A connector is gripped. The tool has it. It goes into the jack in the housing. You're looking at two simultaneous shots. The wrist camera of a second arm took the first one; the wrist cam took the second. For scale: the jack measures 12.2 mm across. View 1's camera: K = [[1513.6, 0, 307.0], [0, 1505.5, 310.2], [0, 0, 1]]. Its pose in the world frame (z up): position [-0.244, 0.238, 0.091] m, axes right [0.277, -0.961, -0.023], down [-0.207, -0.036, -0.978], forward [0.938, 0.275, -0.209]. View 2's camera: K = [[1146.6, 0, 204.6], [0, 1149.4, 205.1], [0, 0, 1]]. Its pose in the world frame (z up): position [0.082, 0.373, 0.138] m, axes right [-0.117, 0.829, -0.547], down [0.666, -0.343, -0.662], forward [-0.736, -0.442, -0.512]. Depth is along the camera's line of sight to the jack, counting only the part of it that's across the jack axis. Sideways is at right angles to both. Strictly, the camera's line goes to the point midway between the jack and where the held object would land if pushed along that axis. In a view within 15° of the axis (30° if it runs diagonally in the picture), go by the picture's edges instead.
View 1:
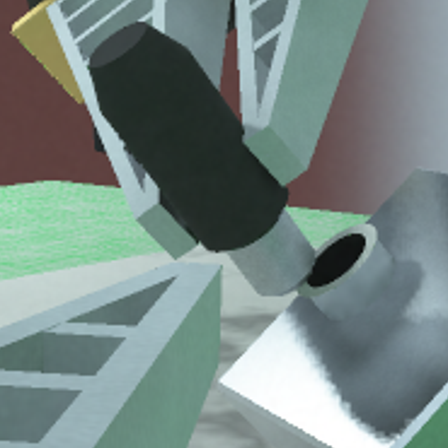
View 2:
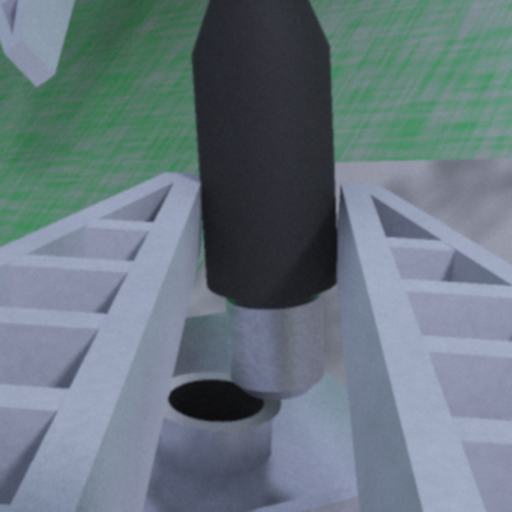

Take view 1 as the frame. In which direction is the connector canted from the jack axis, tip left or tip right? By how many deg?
Left, 5 degrees
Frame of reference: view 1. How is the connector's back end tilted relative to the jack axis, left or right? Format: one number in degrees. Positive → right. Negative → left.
+5
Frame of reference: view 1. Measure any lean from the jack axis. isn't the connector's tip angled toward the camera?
no
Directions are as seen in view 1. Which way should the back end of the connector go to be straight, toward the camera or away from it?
Away from the camera, by 4°.
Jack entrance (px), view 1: [336, 260]
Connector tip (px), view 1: [290, 278]
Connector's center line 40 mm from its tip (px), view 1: [152, 92]
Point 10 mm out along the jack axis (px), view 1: [298, 218]
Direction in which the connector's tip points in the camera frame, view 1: [0.52, 0.70, 0.50]
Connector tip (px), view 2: [277, 386]
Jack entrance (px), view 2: [216, 400]
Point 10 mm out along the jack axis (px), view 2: [219, 326]
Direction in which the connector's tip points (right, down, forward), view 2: [0.06, 0.97, 0.23]
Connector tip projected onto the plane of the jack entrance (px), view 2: [276, 402]
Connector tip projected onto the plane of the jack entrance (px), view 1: [298, 287]
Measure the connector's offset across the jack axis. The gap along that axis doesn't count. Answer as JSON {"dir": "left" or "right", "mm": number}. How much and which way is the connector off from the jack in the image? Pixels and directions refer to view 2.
{"dir": "right", "mm": 7.7}
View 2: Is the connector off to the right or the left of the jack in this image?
The right
